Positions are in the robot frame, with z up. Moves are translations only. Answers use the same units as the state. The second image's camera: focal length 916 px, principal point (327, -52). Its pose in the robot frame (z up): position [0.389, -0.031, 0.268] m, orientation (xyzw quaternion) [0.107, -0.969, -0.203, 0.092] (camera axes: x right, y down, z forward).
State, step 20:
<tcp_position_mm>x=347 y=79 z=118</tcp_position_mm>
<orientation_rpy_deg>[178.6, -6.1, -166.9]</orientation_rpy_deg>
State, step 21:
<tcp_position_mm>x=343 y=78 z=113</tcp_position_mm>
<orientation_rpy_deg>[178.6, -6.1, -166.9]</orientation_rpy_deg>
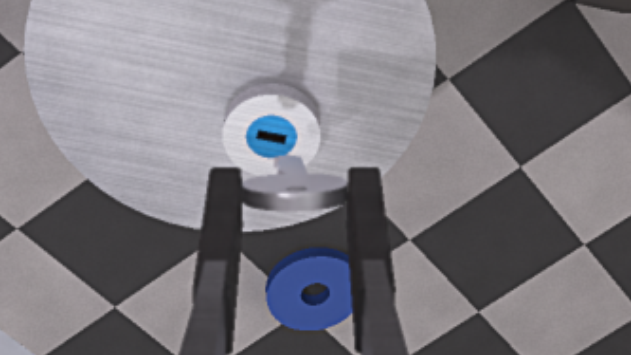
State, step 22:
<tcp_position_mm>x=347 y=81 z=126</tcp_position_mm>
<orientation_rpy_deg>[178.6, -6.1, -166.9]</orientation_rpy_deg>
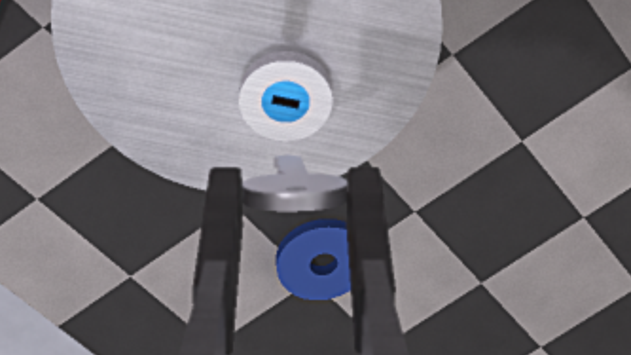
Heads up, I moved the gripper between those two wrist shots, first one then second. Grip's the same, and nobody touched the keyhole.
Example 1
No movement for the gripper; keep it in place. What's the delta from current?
x=0 y=0 z=0
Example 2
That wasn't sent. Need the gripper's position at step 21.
x=343 y=78 z=113
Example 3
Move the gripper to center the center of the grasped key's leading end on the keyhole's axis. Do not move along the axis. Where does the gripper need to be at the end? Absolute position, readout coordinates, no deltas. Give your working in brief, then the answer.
Now at x=347 y=81 z=126
Move by x=0 y=1 z=0
x: 347 + 0 = 347
y: 81 + 1 = 82
z: 126 + 0 = 126
Answer: x=347 y=82 z=126
